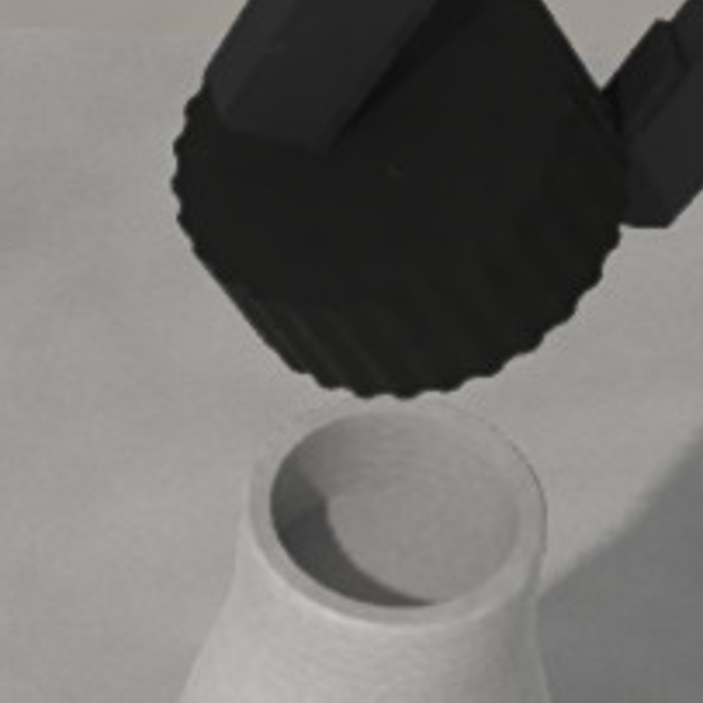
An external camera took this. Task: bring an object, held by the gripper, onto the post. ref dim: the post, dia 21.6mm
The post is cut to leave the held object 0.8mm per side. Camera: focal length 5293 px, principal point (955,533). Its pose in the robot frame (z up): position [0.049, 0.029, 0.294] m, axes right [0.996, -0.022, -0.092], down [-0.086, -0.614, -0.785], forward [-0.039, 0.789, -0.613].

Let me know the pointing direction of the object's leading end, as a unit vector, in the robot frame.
[0.22, 0.35, -0.91]
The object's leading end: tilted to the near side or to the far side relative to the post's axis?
far side
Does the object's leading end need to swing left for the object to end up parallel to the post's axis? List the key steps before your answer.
Leading end at (434,219)
10 mm back along its center line: (376,137)
If it were straight, that would be at (447,116)
The difference has a component of 68.4 px left
At about 15.61 px/mm, that's 68.4 / 15.61 = 4.4 mm
Its rear end leans asin(4.4 / 10) = 26° that way, so its leading end points right
Final answer: yes
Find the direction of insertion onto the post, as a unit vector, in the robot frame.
[-0.24, 0.23, -0.94]
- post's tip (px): (396,508)
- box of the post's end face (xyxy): [248, 395, 541, 625]
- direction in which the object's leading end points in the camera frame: [0.30, 0.48, 0.83]
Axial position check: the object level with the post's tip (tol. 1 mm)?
no
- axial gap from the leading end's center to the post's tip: 31.4 mm
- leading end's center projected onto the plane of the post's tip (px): (397,514)
